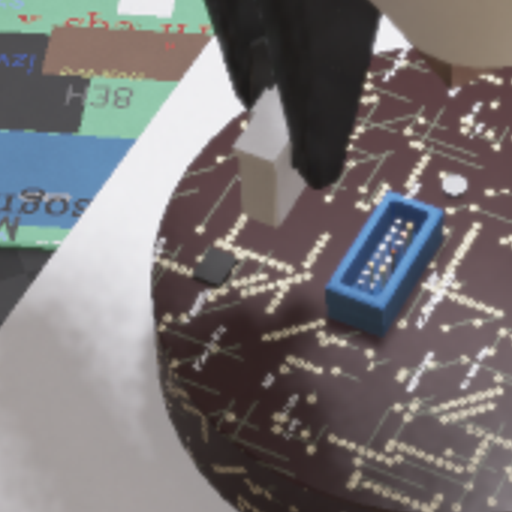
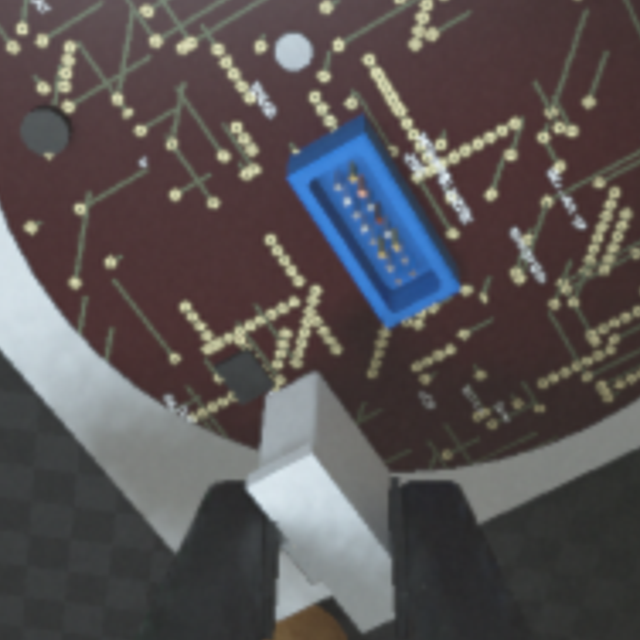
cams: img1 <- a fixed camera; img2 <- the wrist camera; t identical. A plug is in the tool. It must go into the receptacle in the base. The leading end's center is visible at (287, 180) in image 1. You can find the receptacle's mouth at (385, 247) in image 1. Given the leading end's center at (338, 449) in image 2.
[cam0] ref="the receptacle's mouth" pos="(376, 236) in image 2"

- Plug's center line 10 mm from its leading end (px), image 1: (285, 137)
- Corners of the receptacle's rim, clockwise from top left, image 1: (391, 198), (431, 212), (378, 297), (338, 282)
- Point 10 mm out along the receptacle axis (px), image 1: (384, 206)
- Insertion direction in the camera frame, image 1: [0.00, 0.75, 0.66]
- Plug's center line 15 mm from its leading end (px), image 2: (338, 537)
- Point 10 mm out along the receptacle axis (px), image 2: (379, 273)
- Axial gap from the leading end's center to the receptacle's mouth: 21.4 mm
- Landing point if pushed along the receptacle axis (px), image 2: (337, 350)
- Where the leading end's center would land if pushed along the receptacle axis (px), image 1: (291, 269)

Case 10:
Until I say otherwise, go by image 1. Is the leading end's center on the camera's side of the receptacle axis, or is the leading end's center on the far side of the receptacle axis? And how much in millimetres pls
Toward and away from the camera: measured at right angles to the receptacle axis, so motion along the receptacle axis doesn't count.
Camera's side, 3.9 mm

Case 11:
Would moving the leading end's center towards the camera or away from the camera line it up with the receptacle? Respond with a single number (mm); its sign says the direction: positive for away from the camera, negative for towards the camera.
3.9

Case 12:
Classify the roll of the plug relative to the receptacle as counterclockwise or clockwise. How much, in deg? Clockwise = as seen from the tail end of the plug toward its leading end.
Counterclockwise, 0.3 degrees

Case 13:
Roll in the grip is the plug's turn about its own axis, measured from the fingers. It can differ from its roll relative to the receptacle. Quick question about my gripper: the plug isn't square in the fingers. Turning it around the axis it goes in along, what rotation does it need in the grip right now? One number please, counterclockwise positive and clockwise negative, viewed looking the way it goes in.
-31.6°

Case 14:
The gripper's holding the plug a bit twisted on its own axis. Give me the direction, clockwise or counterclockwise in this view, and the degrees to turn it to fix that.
Clockwise, 31.6°
